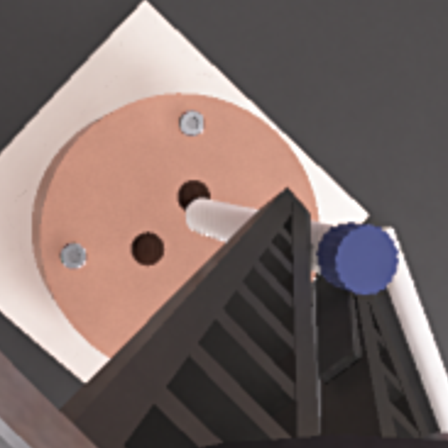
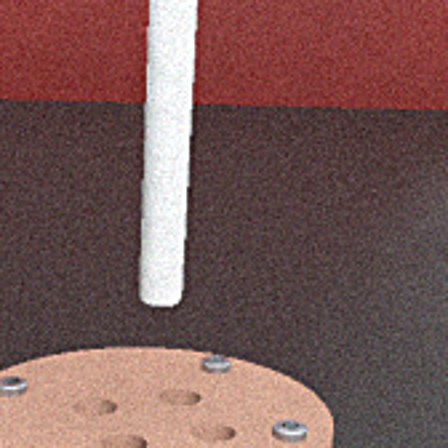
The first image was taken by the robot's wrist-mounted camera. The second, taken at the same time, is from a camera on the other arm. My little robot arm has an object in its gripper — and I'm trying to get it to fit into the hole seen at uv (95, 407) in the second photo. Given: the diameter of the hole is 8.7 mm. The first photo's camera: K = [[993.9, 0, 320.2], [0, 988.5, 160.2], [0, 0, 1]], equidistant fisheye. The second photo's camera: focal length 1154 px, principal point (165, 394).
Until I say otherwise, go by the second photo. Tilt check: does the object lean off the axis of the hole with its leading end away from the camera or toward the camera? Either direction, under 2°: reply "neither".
Away

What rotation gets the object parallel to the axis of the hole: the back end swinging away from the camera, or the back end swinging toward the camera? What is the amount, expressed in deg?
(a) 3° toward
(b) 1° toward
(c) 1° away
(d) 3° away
d

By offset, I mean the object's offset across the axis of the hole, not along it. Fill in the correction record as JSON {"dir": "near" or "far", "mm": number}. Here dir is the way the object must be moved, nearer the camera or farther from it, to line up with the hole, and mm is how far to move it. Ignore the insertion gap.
{"dir": "near", "mm": 4}

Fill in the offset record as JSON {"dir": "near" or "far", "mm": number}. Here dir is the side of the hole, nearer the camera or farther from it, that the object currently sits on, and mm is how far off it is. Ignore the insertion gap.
{"dir": "far", "mm": 4}

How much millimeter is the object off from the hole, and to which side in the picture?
12 mm to the right

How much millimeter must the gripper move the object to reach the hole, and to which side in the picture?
12 mm to the left

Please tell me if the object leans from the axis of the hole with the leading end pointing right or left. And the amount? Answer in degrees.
Left, 1°
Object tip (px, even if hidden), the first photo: (201, 215)
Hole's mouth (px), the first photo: (147, 248)
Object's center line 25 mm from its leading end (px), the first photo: (232, 224)
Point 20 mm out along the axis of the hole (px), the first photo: (162, 254)
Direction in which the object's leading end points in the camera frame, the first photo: [-0.37, -0.02, 0.93]
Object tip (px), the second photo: (160, 299)
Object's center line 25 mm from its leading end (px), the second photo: (165, 171)
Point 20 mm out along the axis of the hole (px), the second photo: (96, 310)
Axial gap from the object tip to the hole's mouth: 21 mm
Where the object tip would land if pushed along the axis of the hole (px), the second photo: (157, 401)
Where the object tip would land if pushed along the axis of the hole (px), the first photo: (182, 213)

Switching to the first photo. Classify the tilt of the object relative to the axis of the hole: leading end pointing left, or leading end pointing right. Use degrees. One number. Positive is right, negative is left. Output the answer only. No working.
-2

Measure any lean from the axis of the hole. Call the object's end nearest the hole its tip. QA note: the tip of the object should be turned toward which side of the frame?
Right
